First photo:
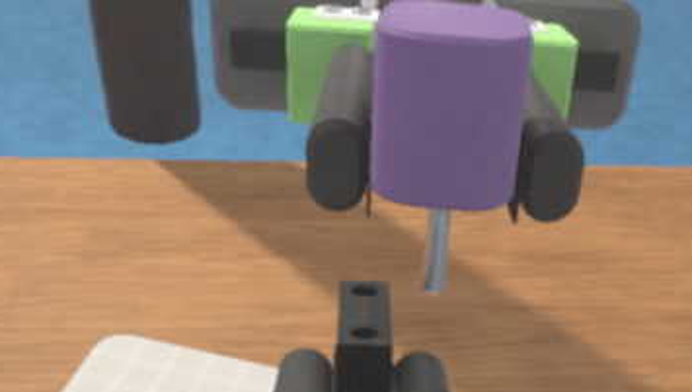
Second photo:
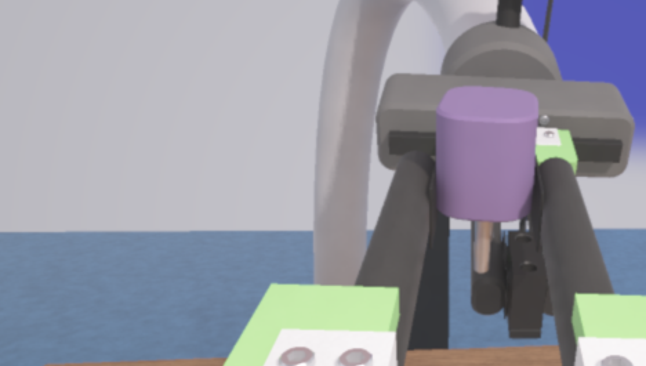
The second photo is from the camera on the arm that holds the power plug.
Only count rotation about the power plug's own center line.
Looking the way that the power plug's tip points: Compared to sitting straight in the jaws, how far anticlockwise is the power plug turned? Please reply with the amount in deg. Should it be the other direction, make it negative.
-4.0
